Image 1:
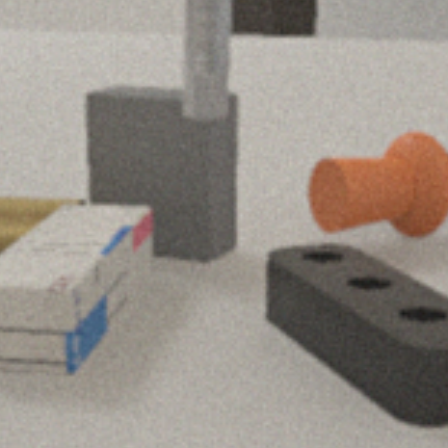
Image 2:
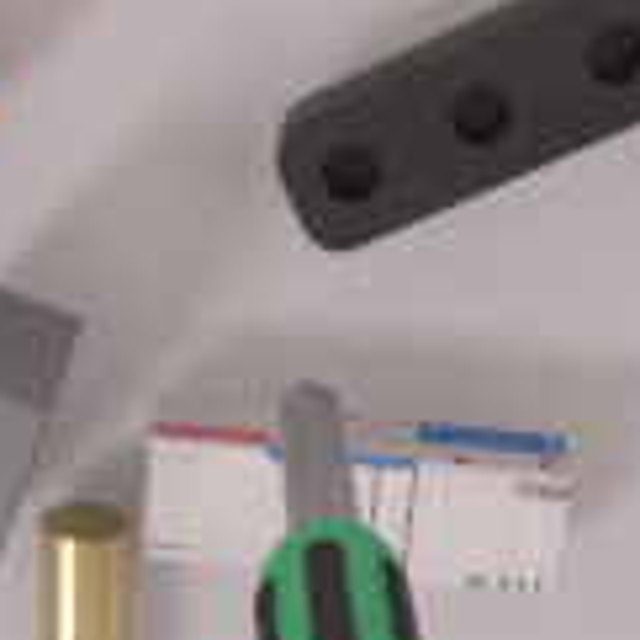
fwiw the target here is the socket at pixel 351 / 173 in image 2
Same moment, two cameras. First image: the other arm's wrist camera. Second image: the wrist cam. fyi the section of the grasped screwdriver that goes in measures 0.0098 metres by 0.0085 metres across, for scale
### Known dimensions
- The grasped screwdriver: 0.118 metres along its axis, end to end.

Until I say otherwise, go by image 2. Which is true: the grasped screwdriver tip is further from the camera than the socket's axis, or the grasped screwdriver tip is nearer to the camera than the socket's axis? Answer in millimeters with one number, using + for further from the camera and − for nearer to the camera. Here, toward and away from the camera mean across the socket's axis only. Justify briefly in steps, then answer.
Image 2: tip at (309, 408), socket at (351, 173)
Image 1: tip at (205, 117), socket at (323, 256)
Let g be the gap along the axis, d the offset away from image 2's camera, and s the offset to the right in image 2
s ≈ -5.7 mm
In image 2 it looks 33.3 mm out along the axis: 0.26 g + 0.97 d + 0.04 s = 33.3
In image 1 it looks 29.3 mm out along the axis: 0.97 g - 0.26 s = 29.3
Solving: g = 28.7 mm, d = 26.9 mm
Answer: 26.9
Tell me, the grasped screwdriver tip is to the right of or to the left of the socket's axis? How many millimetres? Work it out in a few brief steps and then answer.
Tip at (309, 408), socket at (351, 173)
Gap along the axis ≈ 28.9 mm
Pushed straight in, it lands at (312, 340)
Its miss has a component of 35.2 px to the left
Scale that way ≈ 6.21 px/mm
Offset = 35.2 / 6.21 = 5.7 mm
Answer: left, 5.7 mm
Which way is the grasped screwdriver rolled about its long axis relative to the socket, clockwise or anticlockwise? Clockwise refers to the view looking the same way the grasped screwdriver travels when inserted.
clockwise
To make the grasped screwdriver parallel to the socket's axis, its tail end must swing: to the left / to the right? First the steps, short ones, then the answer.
Tip at (309, 408)
50 mm back along its center line: (327, 549)
If it were straight, that would be at (301, 560)
The difference has a component of 24.9 px to the right
At about 7.9 px/mm, that's 24.9 / 7.9 = 3.2 mm
Its tail end leans asin(3.2 / 50) = 4° that way, so its tip points to the left
Answer: left
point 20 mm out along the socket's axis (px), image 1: (327, 165)
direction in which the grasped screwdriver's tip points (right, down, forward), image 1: [-0.01, 0.87, 0.49]
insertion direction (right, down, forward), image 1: [0.01, 0.90, 0.43]
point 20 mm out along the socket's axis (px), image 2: (351, 210)
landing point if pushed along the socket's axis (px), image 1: (204, 247)
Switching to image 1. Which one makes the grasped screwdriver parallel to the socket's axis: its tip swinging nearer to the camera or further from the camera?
nearer
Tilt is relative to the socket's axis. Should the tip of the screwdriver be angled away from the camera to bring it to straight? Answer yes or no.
no
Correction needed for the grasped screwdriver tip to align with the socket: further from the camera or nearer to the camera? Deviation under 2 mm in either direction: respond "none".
nearer
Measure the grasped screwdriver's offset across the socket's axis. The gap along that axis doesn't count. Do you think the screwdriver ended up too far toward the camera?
No
